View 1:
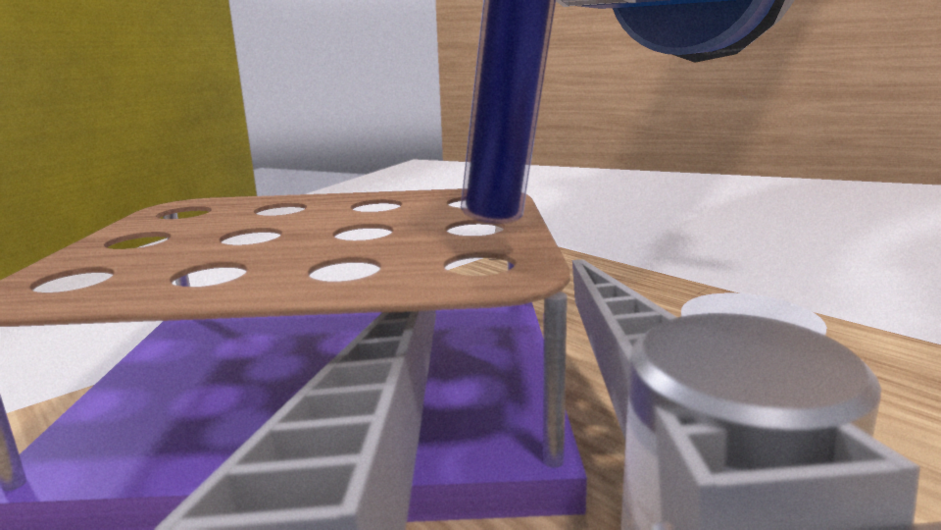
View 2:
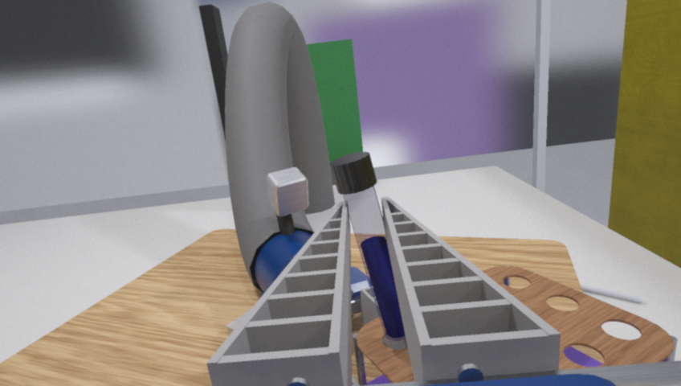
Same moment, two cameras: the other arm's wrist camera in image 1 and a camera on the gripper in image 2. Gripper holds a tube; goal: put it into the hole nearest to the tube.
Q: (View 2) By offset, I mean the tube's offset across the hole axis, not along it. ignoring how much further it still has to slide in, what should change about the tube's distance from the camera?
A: make it farther

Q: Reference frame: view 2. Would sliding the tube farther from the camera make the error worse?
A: No

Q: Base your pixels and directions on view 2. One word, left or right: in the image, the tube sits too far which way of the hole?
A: right

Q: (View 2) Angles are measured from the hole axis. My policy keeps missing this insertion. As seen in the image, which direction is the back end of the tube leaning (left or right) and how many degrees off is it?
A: Left, 9 degrees

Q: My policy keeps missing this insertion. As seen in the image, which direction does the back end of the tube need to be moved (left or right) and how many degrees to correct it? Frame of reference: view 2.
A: Right, 9 degrees
